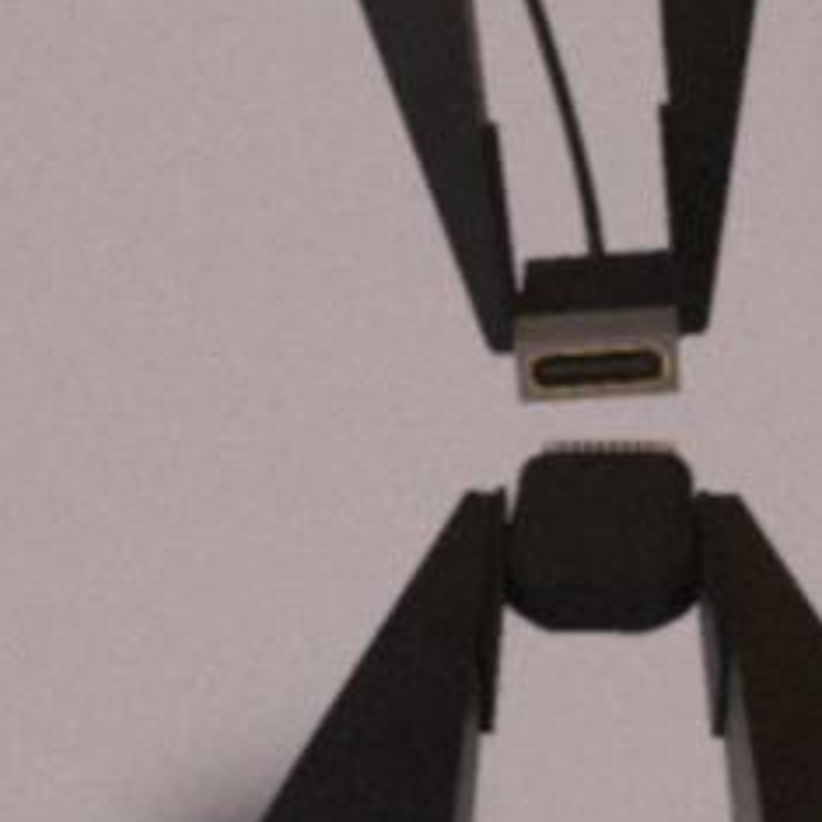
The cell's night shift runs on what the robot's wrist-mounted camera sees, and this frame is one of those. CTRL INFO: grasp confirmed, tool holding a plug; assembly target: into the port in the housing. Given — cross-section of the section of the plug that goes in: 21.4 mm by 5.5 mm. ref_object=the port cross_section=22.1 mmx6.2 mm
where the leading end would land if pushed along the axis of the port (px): x=607, y=380
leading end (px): x=607, y=456
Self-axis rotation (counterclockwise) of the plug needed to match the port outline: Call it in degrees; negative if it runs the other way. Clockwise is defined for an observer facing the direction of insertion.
3
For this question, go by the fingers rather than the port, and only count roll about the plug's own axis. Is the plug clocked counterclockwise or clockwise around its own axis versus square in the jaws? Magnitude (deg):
counterclockwise, 2°
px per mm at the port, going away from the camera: 5.6
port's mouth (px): x=597, y=368
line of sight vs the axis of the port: 24°
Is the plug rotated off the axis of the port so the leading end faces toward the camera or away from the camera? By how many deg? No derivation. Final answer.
away, 4°
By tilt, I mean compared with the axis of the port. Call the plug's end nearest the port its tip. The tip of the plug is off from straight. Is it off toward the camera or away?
away
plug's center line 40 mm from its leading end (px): x=599, y=587
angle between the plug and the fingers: 5°
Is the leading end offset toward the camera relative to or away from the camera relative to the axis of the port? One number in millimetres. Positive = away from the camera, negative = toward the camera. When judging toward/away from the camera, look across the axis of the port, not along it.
2
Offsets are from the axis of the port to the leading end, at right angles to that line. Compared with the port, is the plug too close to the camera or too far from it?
Too far
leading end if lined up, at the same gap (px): x=596, y=444
